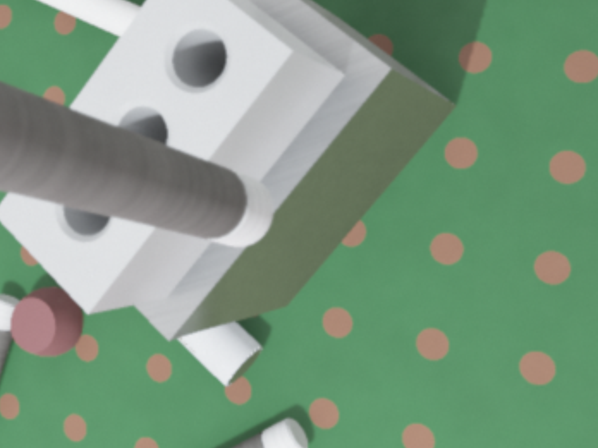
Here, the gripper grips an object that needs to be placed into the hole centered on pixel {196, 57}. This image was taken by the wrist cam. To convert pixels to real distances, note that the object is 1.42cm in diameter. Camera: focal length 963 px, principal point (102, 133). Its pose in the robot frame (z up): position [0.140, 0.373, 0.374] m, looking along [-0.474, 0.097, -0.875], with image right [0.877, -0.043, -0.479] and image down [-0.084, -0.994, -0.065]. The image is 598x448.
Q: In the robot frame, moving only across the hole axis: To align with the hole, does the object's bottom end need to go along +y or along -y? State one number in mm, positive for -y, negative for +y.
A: -38.6

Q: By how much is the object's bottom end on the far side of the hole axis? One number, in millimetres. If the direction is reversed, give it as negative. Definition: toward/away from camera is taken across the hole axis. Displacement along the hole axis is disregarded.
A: -31.4

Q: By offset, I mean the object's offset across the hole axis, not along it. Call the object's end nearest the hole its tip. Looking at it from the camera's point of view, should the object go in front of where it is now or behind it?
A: behind

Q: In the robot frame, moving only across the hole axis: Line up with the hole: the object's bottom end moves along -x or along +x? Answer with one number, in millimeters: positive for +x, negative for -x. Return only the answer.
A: -22.1

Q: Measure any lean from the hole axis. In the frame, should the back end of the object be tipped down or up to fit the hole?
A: down

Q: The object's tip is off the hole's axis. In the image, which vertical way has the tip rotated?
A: Down

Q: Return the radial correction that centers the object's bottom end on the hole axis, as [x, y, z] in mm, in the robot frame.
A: [-22.1, 38.6, 0.0]

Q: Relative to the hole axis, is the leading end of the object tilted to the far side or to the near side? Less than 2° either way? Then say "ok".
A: near side

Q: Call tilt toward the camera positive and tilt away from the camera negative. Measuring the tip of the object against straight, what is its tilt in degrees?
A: +6°

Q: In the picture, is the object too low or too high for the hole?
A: It's too low in the picture.

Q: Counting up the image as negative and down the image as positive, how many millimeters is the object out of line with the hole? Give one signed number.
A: +31.5 mm

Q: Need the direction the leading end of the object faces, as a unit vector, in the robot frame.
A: [0.08, -0.14, -0.99]
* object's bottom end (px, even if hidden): (242, 211)
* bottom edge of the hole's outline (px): (191, 86)
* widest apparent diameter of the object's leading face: 61 px
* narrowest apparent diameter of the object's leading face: 55 px
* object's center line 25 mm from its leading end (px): (182, 193)
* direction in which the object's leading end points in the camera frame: [0.55, 0.20, 0.81]
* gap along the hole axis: 33.8 mm
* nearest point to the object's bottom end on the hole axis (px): (134, 36)
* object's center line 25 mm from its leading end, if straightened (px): (192, 212)
